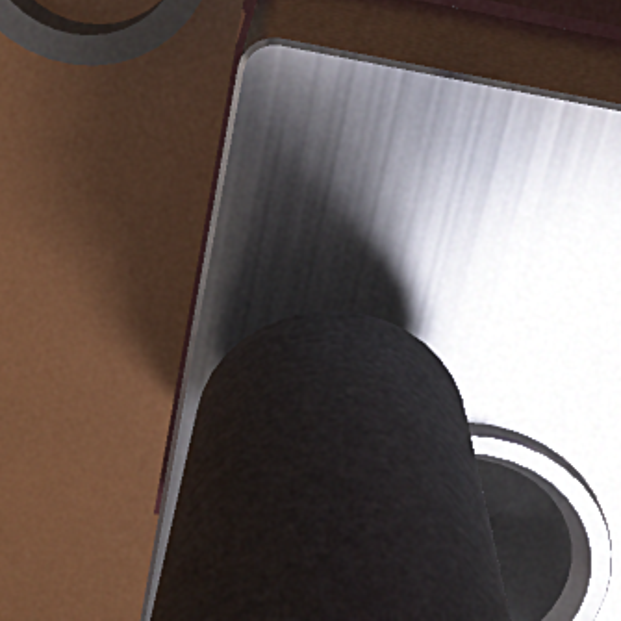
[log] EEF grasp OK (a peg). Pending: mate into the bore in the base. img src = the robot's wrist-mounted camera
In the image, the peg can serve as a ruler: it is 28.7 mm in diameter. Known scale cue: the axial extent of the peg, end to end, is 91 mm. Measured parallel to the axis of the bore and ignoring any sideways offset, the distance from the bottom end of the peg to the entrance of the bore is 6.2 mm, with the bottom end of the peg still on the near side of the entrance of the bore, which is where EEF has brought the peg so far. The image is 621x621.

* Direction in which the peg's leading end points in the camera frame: [0.00, -0.32, 0.95]
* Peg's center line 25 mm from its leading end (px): [331, 578]
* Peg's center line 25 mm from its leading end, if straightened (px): [334, 582]
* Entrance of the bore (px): [453, 571]
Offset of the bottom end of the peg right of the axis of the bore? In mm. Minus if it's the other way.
-12
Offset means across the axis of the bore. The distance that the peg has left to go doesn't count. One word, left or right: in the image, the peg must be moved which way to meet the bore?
right
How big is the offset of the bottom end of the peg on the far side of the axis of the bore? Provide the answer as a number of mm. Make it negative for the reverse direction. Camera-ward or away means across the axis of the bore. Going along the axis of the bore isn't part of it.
-25
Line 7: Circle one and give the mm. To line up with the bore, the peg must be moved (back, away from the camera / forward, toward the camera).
Back, away from the camera, 25 mm
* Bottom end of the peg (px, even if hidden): [331, 424]
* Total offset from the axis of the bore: 28 mm
